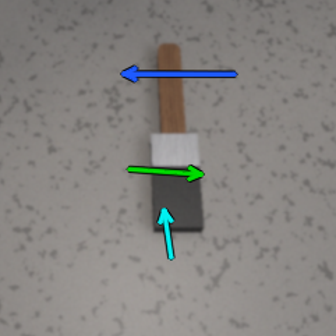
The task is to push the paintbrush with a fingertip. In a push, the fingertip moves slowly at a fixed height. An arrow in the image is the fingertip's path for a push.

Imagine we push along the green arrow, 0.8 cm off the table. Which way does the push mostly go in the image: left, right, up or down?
right

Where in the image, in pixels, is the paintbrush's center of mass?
[173, 141]

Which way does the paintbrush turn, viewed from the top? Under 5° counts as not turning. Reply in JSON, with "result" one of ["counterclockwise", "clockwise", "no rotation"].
{"result": "counterclockwise"}
